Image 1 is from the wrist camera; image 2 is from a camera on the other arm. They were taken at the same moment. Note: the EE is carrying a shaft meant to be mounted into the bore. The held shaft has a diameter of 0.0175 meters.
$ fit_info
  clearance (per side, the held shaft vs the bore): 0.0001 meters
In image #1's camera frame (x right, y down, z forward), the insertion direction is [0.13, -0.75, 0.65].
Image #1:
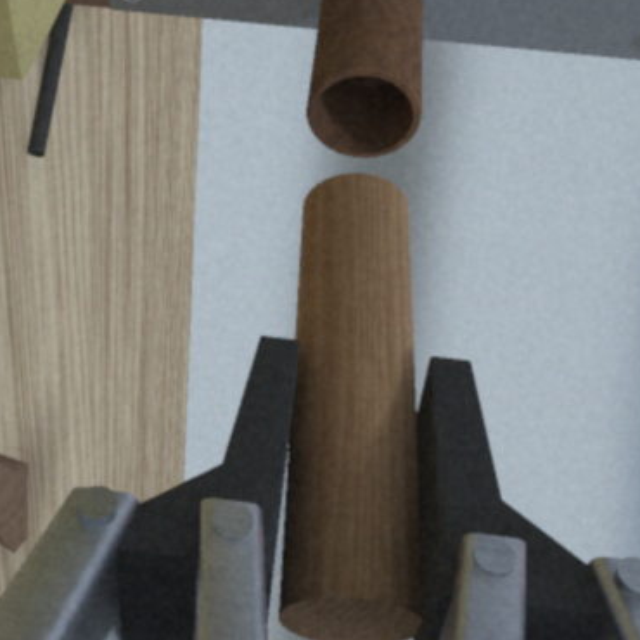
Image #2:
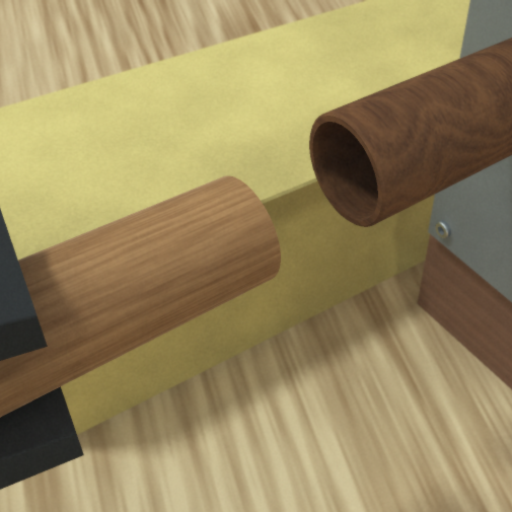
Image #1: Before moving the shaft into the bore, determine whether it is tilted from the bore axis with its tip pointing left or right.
Left
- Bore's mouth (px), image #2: (344, 172)
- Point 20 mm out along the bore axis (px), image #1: (357, 193)
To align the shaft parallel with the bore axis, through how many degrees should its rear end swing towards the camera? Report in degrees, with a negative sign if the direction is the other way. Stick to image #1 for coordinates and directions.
2
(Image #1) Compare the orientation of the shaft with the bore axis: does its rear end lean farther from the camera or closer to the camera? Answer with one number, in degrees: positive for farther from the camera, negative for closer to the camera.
2
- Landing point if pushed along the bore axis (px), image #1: (361, 126)
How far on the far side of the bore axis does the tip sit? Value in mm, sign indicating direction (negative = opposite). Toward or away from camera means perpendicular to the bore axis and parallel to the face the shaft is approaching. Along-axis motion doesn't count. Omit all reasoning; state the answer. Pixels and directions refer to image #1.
2.4
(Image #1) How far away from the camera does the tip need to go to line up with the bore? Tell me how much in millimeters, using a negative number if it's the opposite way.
-2.4
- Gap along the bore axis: 21.6 mm
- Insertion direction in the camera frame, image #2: [0.76, -0.43, 0.49]
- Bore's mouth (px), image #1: (363, 116)
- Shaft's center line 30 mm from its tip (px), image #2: (66, 311)
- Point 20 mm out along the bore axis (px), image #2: (246, 216)
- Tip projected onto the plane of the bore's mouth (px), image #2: (353, 179)
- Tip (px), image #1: (355, 210)
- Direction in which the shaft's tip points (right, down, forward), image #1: [0.08, -0.78, 0.62]
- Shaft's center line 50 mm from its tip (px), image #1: (352, 486)
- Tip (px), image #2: (246, 229)
